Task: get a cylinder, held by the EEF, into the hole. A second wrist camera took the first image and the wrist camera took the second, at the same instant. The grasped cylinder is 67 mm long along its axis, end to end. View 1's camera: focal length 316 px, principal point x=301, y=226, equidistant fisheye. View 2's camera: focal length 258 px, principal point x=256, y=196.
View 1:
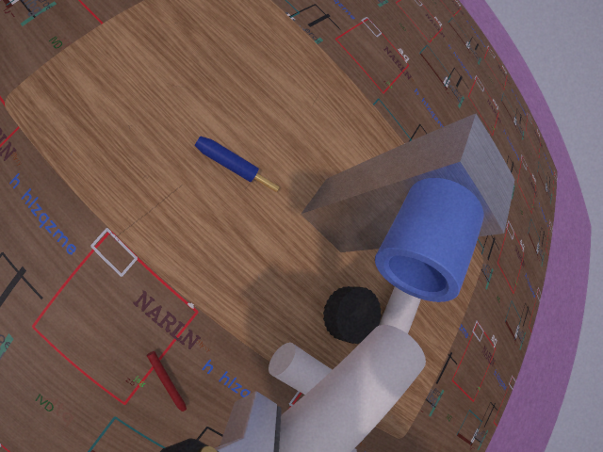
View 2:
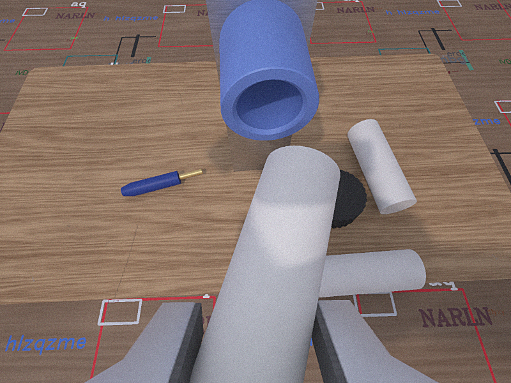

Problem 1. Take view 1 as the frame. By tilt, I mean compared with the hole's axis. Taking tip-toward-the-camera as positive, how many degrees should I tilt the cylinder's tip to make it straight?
18 degrees
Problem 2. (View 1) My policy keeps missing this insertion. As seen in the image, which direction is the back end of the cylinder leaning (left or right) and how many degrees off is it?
Left, 12 degrees
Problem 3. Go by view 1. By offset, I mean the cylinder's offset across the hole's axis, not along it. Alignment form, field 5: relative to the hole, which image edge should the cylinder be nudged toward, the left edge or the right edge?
Left edge
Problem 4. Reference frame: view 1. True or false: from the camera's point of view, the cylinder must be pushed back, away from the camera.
False
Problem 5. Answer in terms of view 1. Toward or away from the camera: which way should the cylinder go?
Toward the camera
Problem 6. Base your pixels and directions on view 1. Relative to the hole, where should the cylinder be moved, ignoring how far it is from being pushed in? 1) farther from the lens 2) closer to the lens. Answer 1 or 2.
2
